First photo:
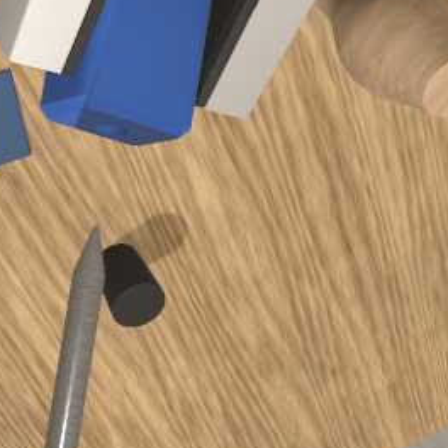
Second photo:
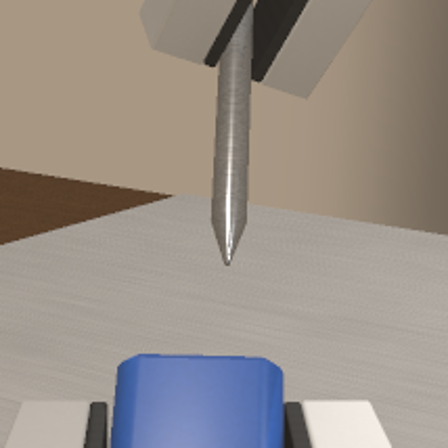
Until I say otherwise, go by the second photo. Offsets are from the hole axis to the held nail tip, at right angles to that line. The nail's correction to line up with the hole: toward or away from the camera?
Away
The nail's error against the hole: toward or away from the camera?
Toward
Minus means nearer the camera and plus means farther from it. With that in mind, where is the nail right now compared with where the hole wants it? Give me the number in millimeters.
-5.6 mm
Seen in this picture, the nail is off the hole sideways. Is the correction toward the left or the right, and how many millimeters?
Toward the left, 3.0 mm
